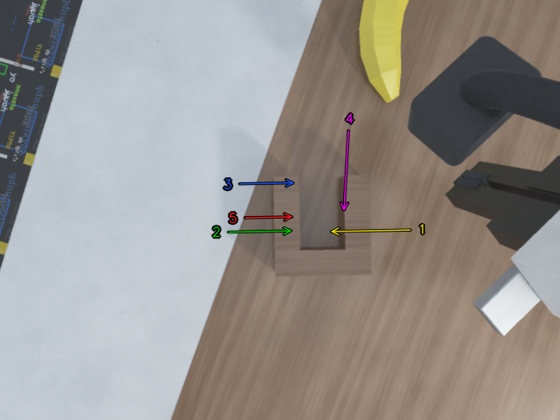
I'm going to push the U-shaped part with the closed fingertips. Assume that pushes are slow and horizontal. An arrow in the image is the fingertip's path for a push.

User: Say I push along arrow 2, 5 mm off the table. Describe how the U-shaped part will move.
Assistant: It slides along with almost no turn.
